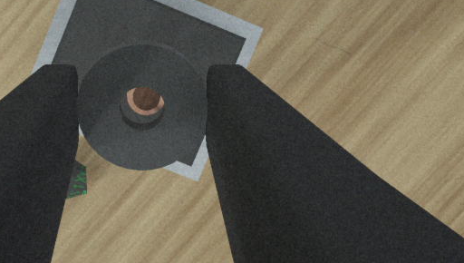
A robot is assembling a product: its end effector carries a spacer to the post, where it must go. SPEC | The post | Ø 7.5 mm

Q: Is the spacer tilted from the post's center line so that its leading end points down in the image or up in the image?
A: up
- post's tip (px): (146, 96)
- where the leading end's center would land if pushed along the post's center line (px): (141, 97)
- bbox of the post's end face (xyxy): [132, 83, 160, 110]
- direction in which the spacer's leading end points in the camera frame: [0.00, -0.25, 0.97]
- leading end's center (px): (142, 102)
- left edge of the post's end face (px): (132, 96)

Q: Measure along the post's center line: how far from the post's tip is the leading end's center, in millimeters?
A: Unclear from nearly end-on: probably 0 to 9 mm. A look from the side would settle it.
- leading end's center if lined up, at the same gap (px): (147, 102)
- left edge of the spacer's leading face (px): (78, 102)
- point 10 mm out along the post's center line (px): (148, 104)
